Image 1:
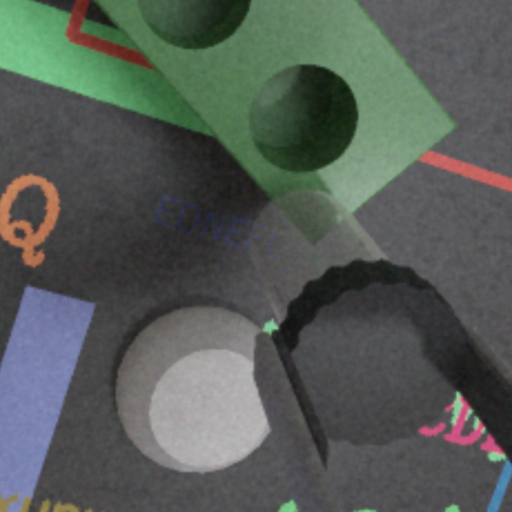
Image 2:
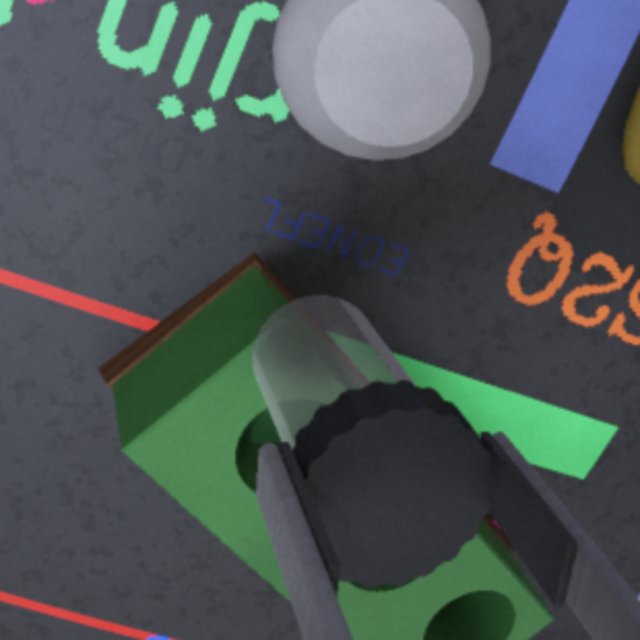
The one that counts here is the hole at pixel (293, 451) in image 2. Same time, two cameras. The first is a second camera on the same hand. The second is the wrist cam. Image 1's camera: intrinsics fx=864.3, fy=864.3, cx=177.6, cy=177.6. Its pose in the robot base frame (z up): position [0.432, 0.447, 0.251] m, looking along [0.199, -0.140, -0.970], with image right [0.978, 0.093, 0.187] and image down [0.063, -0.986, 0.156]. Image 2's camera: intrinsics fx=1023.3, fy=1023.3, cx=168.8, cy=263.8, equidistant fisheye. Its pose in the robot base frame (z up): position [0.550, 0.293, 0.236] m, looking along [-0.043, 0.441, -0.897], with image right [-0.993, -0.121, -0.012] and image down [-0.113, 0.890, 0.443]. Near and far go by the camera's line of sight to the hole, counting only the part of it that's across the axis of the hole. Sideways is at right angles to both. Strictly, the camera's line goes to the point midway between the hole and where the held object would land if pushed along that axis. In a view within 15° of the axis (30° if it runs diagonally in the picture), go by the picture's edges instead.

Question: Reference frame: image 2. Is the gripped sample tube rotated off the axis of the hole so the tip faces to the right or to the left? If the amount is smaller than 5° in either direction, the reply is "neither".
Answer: neither
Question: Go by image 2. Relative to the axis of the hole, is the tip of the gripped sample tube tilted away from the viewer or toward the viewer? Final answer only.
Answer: Away
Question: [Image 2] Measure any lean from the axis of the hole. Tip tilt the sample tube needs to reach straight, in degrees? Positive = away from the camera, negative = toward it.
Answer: -3°
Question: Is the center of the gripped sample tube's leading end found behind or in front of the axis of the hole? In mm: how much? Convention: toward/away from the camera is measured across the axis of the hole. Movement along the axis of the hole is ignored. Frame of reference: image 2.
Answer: In front, 25.8 mm
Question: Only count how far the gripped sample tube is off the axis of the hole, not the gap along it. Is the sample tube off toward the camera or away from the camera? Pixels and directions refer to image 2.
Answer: toward the camera
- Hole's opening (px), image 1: [303, 119]
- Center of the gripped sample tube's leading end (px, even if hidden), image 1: [301, 239]
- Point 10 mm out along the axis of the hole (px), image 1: [312, 127]
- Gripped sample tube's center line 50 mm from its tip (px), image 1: [358, 332]
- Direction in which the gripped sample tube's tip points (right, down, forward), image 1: [-0.09, -0.30, 0.95]
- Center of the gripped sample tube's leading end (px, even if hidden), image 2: [313, 353]
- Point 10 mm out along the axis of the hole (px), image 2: [302, 473]
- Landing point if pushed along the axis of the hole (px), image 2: [305, 338]
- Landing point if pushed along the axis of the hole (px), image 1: [295, 229]
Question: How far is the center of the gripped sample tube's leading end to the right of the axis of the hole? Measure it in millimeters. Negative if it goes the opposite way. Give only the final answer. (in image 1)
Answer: -0.9
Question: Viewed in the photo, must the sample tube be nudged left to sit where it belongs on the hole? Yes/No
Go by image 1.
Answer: No
